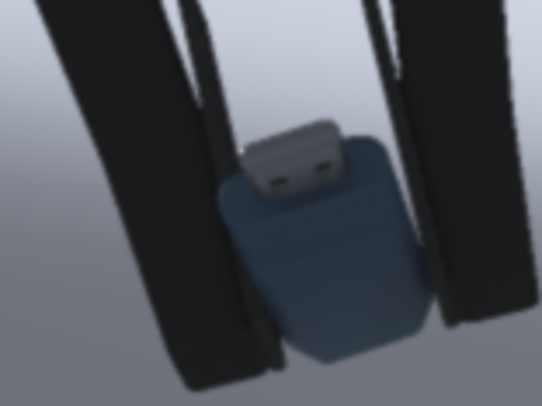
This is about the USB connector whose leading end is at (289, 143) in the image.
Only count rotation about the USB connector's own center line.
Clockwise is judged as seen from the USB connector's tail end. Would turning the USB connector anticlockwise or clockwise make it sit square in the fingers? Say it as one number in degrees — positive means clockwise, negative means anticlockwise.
-4.9
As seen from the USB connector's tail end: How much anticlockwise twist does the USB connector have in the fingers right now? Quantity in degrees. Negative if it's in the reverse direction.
-4.9
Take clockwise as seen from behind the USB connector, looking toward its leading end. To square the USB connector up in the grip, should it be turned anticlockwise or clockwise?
anticlockwise
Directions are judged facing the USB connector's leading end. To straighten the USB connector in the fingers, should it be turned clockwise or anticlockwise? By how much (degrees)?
4.9° clockwise
